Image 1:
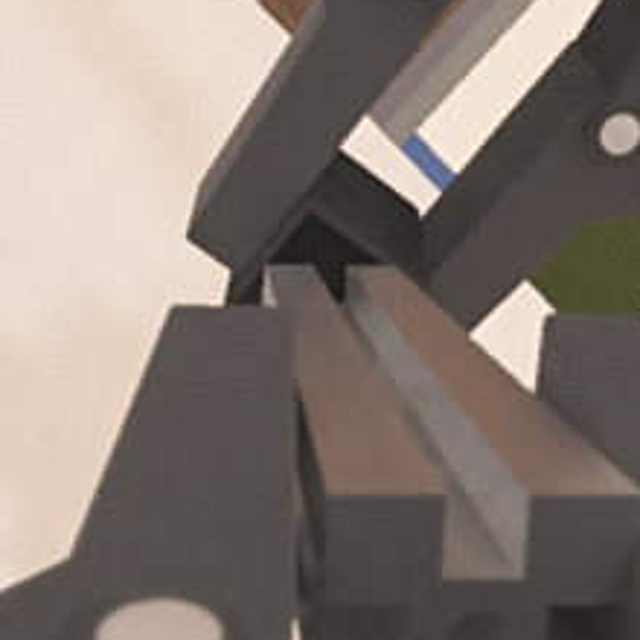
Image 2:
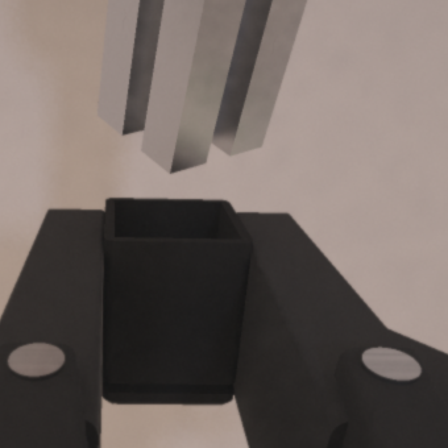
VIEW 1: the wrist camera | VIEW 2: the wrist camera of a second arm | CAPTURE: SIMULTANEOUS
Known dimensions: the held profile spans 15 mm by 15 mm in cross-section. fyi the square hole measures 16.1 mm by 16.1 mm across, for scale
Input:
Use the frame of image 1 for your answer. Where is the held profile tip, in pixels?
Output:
(327, 330)
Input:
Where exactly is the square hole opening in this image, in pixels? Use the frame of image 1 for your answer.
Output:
(322, 296)
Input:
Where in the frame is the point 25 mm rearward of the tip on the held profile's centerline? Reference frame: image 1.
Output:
(347, 371)
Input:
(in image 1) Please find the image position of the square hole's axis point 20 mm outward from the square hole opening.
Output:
(315, 372)
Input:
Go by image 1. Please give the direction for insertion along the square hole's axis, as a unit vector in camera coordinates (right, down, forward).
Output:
[0.05, -0.56, 0.83]
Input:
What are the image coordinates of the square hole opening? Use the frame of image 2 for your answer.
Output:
(172, 218)
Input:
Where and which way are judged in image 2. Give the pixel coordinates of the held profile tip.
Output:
(179, 131)
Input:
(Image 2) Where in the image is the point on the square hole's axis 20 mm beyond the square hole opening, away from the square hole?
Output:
(182, 63)
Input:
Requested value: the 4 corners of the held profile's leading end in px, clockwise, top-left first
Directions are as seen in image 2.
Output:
(97, 115), (186, 96), (261, 146), (169, 174)
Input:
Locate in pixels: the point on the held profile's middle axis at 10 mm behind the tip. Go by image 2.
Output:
(194, 52)
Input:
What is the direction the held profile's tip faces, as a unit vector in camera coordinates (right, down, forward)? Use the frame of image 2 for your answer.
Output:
[-0.12, 0.73, 0.68]
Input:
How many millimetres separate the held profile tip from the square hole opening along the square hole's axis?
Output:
12.1 mm
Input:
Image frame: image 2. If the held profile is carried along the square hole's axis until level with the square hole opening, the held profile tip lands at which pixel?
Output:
(173, 222)
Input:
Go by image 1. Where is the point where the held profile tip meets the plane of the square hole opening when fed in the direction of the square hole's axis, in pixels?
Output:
(331, 286)
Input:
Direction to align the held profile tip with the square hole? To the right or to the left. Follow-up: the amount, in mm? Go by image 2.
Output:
0.1 mm left
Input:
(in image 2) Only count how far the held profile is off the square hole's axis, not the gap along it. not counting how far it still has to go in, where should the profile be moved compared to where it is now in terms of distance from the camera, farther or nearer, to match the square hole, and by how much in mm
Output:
farther, 1.7 mm
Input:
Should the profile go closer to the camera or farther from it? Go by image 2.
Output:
Farther
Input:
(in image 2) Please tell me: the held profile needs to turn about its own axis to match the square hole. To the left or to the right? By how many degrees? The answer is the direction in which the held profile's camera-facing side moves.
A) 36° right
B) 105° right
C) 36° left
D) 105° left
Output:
C
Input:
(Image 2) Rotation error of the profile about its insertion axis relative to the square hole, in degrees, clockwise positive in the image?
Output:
-36
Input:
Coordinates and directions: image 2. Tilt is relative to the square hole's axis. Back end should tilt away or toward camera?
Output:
away
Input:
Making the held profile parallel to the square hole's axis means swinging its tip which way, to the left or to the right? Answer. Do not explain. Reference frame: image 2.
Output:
Right
